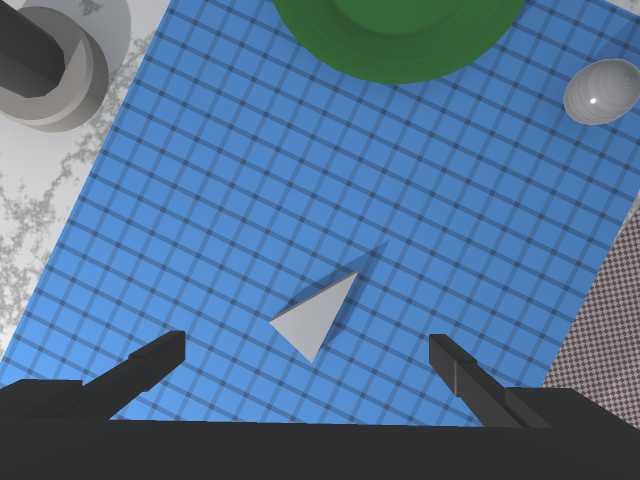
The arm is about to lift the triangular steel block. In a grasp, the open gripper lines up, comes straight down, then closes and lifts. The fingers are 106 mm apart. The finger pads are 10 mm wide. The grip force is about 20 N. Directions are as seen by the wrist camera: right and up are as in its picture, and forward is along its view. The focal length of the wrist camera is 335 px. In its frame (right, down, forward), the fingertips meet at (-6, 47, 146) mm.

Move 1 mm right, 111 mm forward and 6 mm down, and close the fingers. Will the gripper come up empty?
No.
